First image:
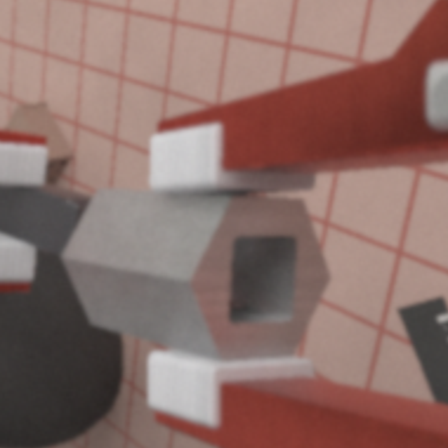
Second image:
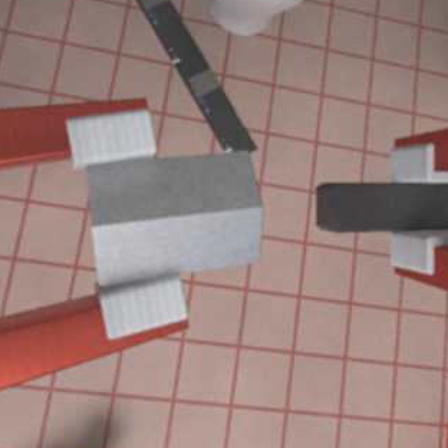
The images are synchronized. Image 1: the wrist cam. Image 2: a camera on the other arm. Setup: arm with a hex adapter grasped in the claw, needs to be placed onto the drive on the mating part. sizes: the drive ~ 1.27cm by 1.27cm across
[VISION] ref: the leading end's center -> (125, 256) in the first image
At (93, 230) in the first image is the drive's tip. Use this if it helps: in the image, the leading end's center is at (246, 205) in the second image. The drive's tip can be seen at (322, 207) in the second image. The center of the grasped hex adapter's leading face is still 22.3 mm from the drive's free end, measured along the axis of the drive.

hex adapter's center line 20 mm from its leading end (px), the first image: (199, 268)
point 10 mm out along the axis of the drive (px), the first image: (120, 239)
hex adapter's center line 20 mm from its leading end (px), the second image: (160, 215)
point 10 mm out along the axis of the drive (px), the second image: (285, 207)
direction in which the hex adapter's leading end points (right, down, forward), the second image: [0.95, -0.10, 0.29]
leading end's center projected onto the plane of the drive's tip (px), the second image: (334, 204)
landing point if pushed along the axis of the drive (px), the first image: (63, 234)
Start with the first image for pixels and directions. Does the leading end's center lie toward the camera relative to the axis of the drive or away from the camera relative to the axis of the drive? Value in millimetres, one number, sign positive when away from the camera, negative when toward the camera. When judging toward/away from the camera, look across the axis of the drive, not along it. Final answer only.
-7
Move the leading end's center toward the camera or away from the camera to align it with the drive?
away
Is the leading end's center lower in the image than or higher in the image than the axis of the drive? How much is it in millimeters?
3 mm lower
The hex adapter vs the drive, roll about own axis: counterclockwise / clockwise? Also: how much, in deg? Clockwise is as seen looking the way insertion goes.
1° counterclockwise
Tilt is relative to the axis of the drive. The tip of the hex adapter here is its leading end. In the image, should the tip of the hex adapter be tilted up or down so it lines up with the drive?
up
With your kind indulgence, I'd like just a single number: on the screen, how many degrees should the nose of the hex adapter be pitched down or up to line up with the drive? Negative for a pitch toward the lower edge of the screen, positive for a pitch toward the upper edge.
+6°
